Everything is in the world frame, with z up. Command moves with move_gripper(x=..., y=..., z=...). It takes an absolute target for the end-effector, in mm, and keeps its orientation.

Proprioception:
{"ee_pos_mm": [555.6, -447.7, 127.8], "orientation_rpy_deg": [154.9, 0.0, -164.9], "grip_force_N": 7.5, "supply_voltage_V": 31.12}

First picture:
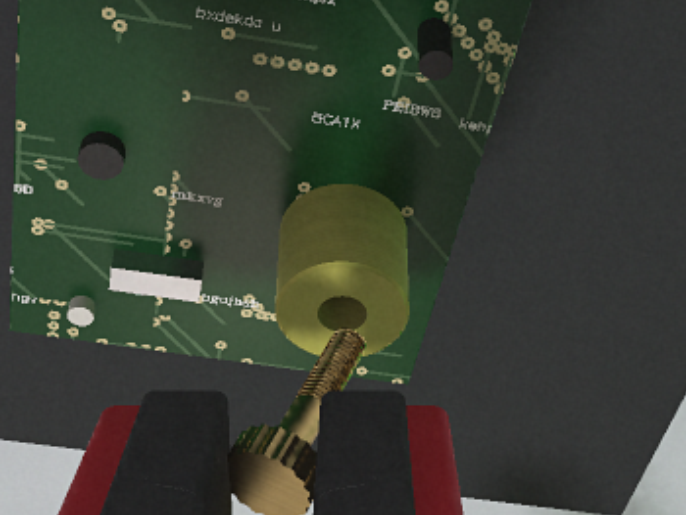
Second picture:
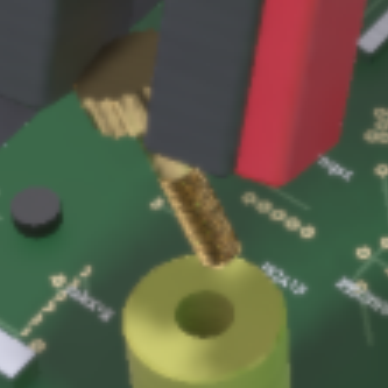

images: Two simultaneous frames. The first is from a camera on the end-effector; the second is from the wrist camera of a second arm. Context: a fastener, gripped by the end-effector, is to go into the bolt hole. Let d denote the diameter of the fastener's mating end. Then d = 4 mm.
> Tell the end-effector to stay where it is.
move_gripper(x=555.6, y=-447.7, z=127.8)
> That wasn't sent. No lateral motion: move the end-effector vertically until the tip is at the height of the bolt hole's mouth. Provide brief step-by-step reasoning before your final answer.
Now at [555.6, -447.7, 127.8]
Move by [0.0, 0.0, -6.6]
x: 555.6 + 0.0 = 555.6
y: -447.7 + 0.0 = -447.7
z: 127.8 - 6.6 = 121.2
So: move_gripper(x=555.6, y=-447.7, z=121.2)
